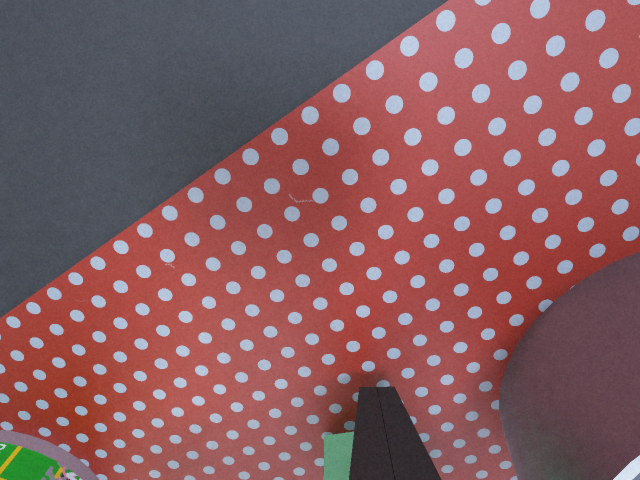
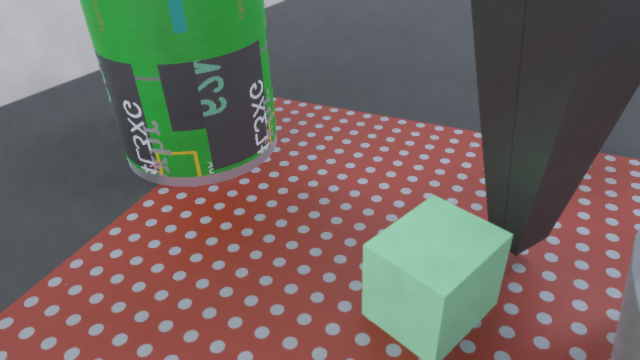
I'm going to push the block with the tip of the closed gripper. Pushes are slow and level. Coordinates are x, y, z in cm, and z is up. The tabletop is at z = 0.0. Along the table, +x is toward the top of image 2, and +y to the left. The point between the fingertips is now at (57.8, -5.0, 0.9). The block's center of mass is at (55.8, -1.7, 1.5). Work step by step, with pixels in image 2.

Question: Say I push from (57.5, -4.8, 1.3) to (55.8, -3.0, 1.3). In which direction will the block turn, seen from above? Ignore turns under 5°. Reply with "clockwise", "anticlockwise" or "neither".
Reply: Center of mass: (433, 276)
Path: (516, 241) to (475, 279)
Looking along the push, its line passes 0.9 cm left of the center of mass.
Pushing on the left turns it clockwise.
Answer: clockwise
